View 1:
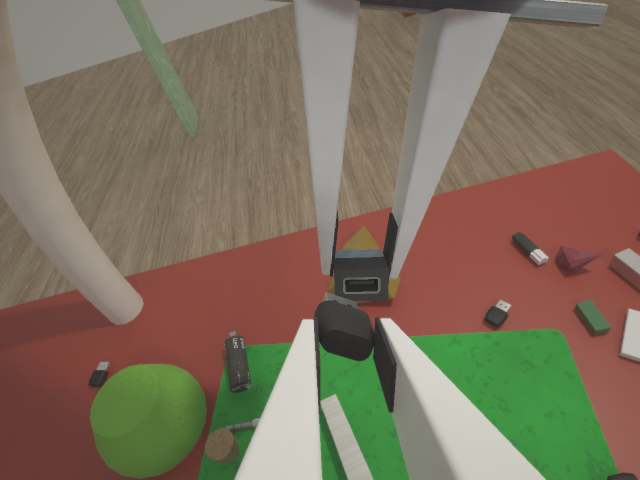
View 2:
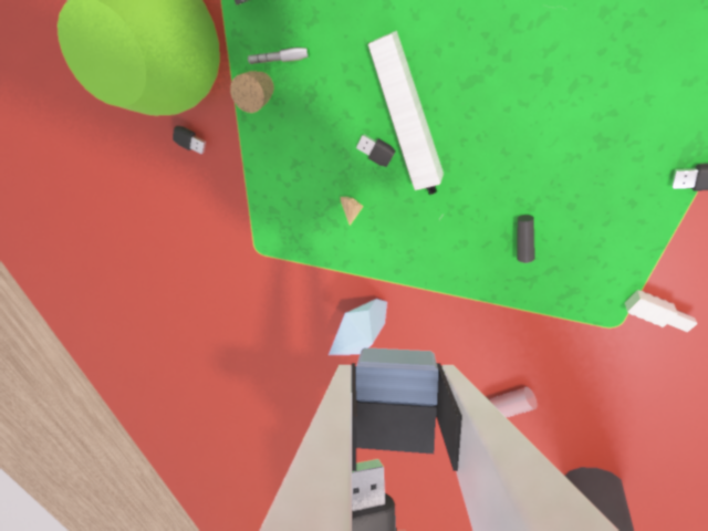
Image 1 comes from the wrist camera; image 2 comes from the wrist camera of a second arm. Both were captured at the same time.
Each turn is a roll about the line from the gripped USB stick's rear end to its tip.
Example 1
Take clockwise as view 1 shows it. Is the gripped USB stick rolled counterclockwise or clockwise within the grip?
Clockwise
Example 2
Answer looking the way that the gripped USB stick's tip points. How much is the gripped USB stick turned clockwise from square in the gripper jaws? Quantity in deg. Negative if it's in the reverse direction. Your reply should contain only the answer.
20
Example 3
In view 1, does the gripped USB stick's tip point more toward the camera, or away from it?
Away
